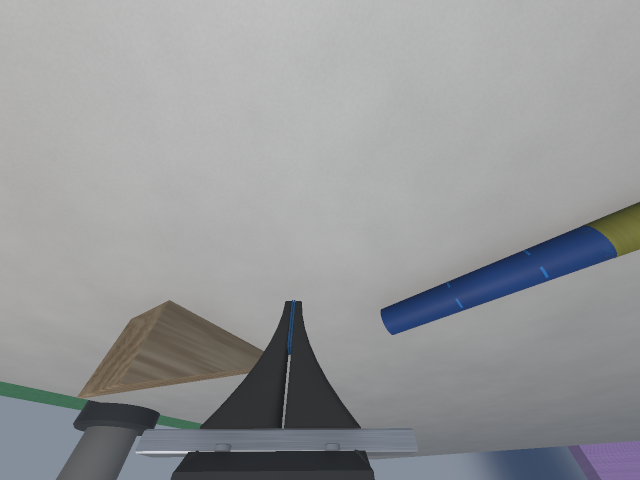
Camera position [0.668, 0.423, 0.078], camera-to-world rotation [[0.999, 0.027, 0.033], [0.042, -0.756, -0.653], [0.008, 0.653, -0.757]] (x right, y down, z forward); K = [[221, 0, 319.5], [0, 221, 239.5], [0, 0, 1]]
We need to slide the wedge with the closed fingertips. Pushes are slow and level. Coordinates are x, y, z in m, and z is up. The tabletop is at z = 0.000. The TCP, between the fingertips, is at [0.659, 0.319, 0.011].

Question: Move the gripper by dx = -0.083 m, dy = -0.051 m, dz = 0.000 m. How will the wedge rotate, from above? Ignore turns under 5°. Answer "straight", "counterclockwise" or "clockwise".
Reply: counterclockwise
